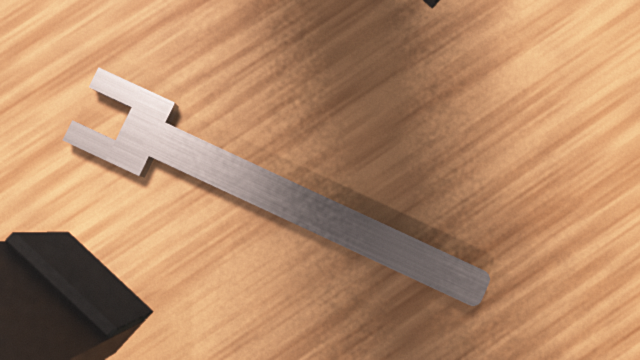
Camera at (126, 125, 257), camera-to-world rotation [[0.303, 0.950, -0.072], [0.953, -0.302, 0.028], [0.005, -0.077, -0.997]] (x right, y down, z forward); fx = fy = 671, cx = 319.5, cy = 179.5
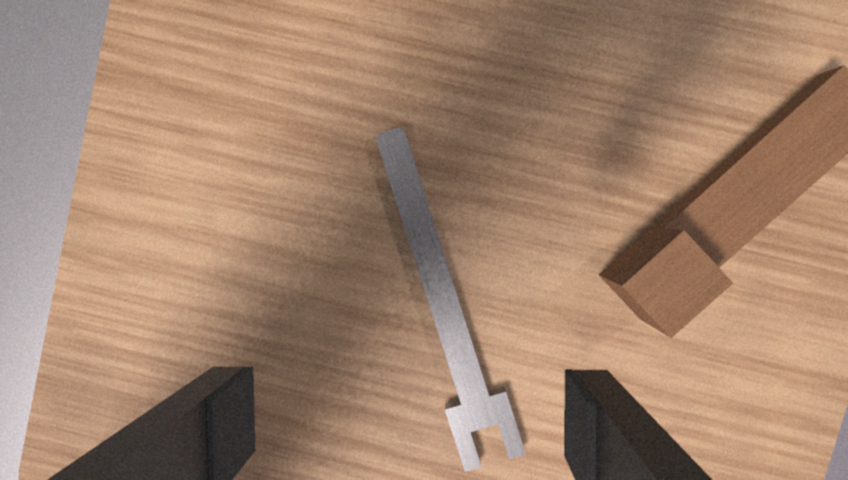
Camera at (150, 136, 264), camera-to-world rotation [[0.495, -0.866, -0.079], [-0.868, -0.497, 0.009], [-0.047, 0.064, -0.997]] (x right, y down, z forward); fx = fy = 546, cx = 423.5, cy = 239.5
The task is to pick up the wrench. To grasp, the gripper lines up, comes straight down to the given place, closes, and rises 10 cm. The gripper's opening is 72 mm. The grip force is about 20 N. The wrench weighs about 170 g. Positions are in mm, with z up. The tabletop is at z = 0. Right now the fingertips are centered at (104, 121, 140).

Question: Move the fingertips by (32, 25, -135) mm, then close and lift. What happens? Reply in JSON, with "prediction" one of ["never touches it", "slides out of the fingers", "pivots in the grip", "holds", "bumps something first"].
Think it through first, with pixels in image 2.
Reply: Open fingertips: (341, 221) and (492, 220)
Their height above the table: 5 mm
Way in: clear.
The fingers overlap it by 3 mm from their tips.
Width at the pads: 20 mm
Once gripped, the pads press on it head-on.
Weight: about 170 g
Center of mass: (447, 313), 47 mm horizontally from the middle of where it's gripped
The pads can hold that.
Answer: {"prediction": "holds"}
